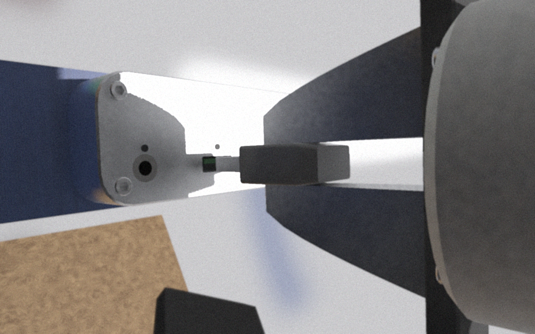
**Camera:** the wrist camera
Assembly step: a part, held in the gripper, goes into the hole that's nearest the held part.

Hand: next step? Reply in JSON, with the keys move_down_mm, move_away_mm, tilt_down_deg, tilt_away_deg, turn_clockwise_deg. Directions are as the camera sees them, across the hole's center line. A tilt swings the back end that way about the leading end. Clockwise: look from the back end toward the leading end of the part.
{"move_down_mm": 0.0, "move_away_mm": 0.1, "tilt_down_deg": 0, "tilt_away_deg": 0, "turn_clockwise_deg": 0}

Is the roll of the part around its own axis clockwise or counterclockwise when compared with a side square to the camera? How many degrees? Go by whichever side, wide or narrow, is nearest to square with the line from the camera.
Counterclockwise, 2.5 degrees
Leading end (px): [230, 163]
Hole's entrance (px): [217, 163]
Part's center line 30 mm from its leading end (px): [312, 163]
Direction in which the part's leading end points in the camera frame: [-0.76, 0.00, 0.65]
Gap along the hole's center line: 6 mm
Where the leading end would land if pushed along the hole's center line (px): [217, 163]
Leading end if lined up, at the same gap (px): [230, 163]
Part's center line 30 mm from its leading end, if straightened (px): [312, 163]
